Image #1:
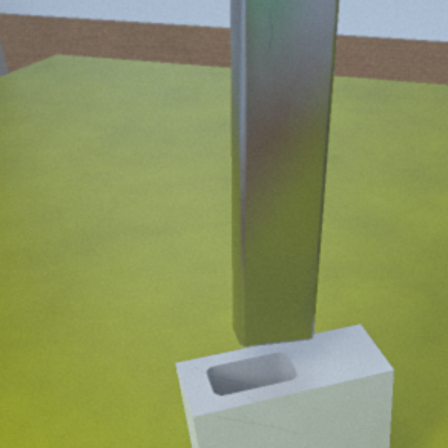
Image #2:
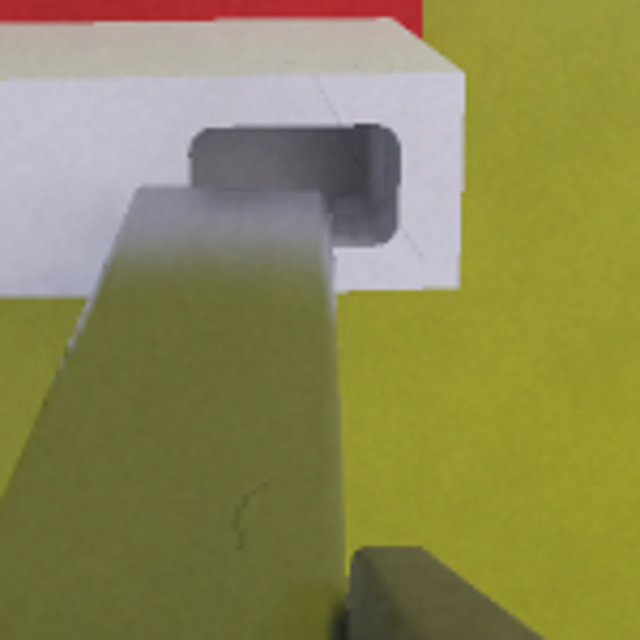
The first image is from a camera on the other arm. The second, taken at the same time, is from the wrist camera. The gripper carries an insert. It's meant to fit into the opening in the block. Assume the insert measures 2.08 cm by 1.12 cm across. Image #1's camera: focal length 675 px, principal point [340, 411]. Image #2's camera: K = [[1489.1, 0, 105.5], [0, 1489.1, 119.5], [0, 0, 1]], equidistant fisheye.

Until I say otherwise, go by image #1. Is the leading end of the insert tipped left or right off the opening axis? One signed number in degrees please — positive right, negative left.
-6
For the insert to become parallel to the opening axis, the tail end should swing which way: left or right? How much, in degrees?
left, 6 deg
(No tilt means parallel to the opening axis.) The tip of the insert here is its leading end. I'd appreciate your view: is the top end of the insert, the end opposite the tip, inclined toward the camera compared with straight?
No
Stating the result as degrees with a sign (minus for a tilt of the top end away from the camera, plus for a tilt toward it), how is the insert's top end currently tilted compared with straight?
-3°
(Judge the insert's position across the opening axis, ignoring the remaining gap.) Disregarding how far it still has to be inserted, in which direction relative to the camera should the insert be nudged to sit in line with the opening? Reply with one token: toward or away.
toward
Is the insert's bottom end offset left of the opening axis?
no
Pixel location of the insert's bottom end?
[273, 335]
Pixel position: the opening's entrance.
[251, 373]
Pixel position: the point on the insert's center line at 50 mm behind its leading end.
[279, 148]
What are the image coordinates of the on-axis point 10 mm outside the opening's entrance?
[248, 343]
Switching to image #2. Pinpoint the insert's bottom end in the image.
[231, 236]
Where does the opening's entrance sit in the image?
[295, 187]
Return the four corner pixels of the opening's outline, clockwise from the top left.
[188, 127], [401, 123], [398, 245], [189, 250]
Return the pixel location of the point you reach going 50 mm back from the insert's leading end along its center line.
[196, 430]
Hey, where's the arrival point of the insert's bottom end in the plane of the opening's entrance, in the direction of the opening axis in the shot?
[226, 215]
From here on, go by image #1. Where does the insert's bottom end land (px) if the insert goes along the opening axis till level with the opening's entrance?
[275, 361]
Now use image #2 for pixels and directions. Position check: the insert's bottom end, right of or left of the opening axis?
left
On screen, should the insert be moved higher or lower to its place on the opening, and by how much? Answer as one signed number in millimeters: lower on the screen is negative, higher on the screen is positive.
+3.2 mm
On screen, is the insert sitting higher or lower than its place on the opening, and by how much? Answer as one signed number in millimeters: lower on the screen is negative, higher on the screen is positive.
-3.2 mm
